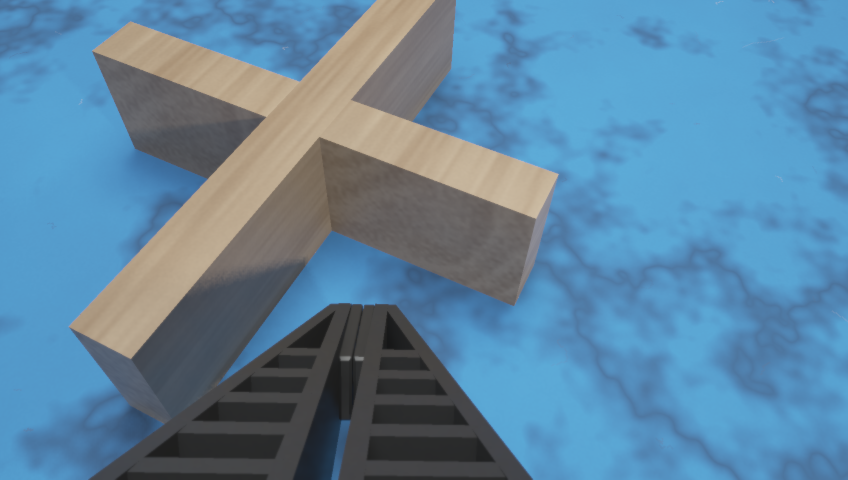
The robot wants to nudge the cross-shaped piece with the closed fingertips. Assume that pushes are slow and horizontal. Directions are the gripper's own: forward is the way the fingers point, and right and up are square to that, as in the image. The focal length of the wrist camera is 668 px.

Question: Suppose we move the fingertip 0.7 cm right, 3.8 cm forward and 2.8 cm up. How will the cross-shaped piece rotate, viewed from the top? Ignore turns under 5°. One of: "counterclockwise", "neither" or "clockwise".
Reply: counterclockwise
